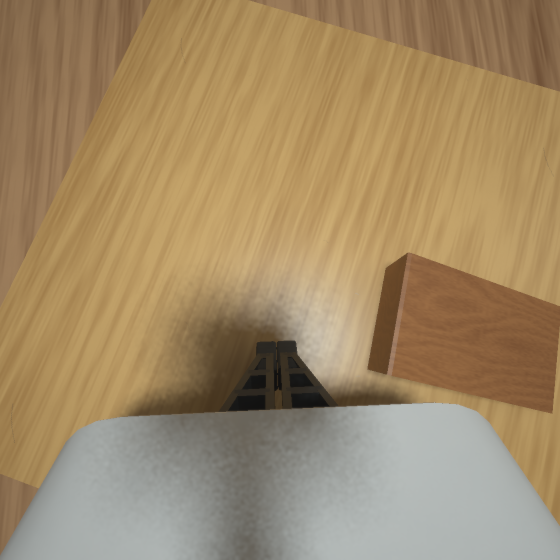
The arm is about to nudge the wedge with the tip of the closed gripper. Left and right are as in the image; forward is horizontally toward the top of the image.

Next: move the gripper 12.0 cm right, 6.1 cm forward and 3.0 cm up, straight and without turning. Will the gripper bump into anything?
Yes
